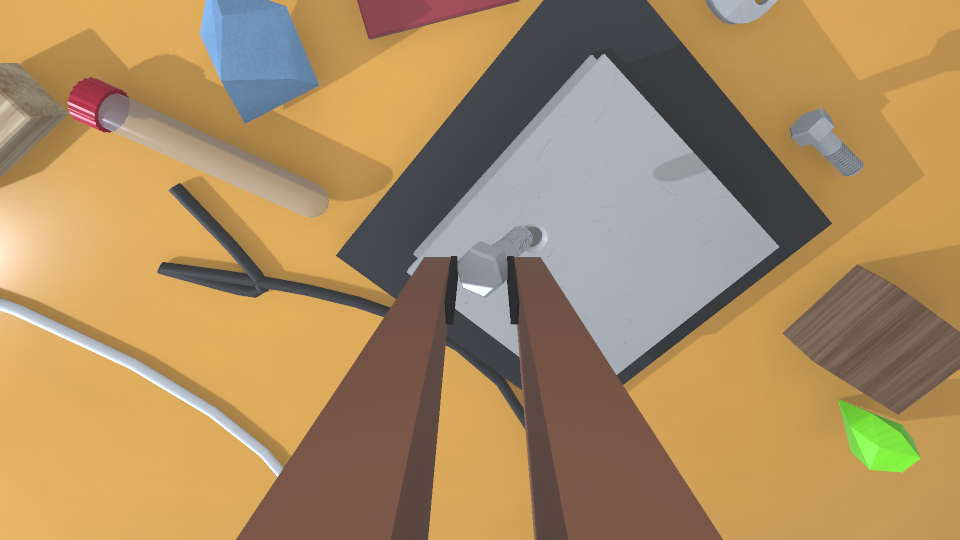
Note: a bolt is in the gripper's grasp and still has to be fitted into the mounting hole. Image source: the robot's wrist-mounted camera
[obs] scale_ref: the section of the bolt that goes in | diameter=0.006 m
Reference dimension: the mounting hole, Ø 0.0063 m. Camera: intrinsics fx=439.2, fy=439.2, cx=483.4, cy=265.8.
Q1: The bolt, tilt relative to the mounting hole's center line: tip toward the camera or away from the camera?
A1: Away
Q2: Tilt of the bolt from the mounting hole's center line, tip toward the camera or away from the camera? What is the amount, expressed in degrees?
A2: Away, 9°
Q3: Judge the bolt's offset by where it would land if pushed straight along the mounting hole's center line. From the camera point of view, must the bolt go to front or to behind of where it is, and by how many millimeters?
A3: To behind, 8.4 mm
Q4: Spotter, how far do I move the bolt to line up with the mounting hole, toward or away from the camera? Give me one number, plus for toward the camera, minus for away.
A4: -8.4 mm
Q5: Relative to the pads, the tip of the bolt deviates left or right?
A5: Right
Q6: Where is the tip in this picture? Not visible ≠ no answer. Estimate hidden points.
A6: [521, 237]
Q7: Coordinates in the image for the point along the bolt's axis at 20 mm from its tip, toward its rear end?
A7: [485, 267]
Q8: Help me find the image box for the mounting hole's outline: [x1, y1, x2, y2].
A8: [521, 228, 543, 248]
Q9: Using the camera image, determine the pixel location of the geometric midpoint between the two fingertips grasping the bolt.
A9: [482, 266]
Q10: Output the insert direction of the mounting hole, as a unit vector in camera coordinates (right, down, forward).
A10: [0.00, -0.42, 0.91]
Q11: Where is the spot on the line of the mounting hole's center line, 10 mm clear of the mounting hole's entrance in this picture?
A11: [536, 252]
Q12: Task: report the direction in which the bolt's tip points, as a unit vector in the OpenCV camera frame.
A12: [0.44, -0.36, 0.82]
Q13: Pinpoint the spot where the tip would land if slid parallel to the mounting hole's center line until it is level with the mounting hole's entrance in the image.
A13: [516, 213]
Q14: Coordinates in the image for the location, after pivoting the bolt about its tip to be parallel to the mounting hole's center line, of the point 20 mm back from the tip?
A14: [529, 273]
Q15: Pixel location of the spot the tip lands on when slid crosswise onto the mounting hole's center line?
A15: [539, 265]
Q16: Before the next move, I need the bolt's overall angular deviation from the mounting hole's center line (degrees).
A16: 26°
